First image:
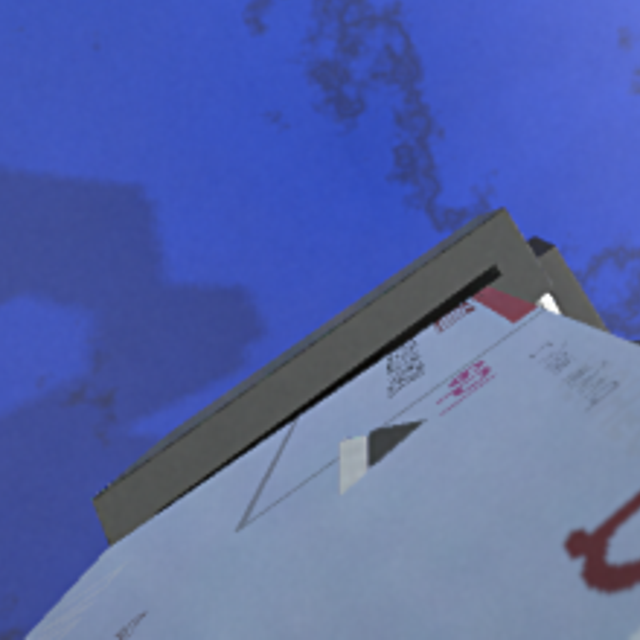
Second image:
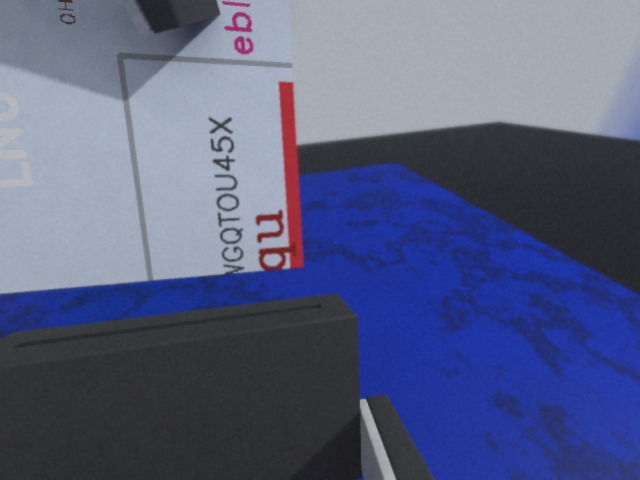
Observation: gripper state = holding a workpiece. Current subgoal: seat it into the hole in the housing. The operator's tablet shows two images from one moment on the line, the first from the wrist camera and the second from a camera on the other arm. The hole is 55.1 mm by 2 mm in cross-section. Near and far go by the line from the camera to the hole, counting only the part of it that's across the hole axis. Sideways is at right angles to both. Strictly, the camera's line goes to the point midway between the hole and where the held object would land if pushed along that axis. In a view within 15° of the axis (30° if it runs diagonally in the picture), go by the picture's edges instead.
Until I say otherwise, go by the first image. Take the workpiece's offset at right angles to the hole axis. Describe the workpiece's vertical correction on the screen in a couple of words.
Move it up
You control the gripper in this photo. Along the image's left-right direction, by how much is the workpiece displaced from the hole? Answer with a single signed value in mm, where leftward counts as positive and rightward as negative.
+2.7 mm
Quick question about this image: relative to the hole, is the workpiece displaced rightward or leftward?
It's displaced leftward.
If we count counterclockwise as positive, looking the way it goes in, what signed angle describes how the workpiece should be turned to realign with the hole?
2°
